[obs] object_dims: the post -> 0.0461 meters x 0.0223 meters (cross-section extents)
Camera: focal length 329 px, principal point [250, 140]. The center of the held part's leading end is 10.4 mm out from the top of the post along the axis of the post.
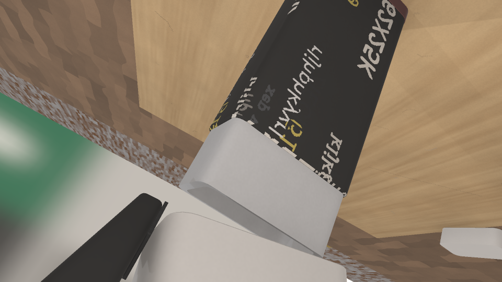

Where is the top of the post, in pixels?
[249, 222]
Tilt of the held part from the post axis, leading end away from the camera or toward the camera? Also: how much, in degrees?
Away, 14°
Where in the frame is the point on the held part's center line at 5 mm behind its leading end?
[244, 275]
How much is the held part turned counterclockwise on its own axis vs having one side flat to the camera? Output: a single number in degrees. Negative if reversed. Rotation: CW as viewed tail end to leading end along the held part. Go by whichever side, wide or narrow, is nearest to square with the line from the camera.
-27
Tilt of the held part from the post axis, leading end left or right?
Left
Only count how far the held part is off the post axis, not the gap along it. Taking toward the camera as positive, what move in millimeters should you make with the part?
-8.8 mm
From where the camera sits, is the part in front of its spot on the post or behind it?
in front
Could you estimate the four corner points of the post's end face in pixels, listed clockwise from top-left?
[175, 186], [201, 179], [327, 259], [284, 252]
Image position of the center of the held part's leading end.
[246, 255]
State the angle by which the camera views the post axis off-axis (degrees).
78°
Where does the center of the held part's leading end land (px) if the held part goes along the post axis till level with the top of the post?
[262, 220]
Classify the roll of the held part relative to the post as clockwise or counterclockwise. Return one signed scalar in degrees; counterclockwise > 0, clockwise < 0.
6
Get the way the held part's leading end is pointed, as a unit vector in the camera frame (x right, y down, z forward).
[0.11, -0.77, 0.63]
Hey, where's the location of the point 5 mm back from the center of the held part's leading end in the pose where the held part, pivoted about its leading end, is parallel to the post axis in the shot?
[238, 274]
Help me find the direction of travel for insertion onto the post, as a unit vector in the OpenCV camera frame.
[0.41, -0.81, 0.42]
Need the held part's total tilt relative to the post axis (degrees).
22°
